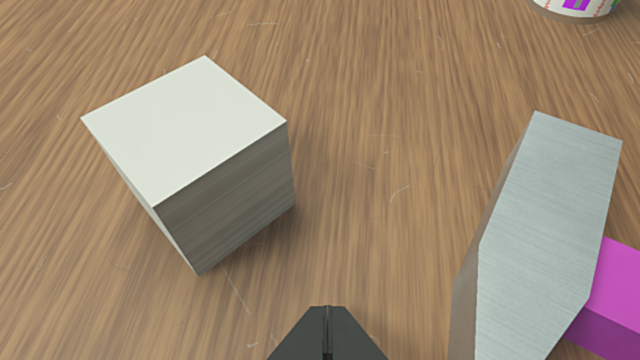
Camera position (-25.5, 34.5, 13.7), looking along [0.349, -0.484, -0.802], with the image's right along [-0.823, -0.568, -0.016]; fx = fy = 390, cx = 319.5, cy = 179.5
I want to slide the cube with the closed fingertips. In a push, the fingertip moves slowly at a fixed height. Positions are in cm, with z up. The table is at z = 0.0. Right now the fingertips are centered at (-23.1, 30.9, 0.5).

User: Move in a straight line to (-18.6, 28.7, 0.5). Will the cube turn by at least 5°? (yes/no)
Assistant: yes
